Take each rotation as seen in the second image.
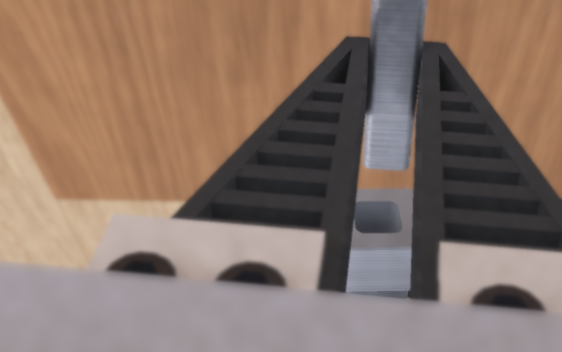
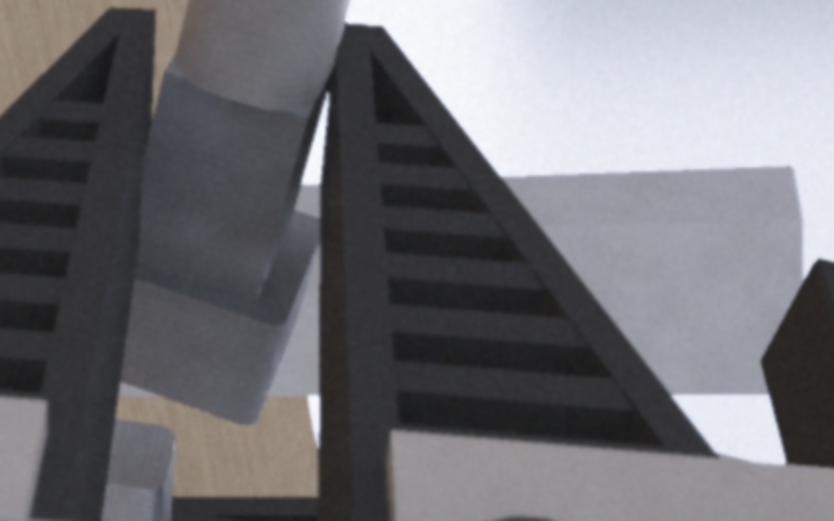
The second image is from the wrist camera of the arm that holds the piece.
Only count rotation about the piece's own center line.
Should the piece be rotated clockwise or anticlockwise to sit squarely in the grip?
anticlockwise
